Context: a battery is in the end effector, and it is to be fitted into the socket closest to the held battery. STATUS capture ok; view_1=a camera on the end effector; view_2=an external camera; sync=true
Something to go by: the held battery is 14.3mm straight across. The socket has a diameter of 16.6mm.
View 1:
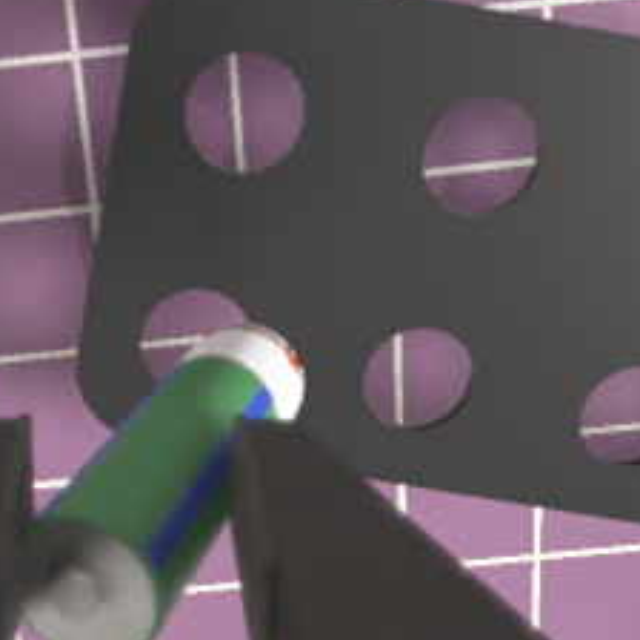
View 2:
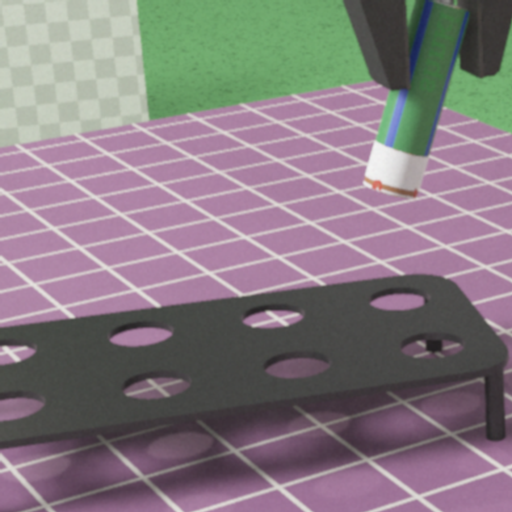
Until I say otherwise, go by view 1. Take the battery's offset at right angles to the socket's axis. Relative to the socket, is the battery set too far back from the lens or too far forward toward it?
Too far forward toward the lens, 6 mm.
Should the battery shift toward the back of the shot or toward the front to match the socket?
Toward the back
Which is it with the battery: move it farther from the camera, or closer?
Move it farther from the camera, 6 mm.
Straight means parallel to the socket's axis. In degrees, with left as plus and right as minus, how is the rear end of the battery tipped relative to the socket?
+21°
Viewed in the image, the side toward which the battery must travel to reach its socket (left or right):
Left
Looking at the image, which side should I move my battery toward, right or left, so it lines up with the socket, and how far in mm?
Left, 5 mm
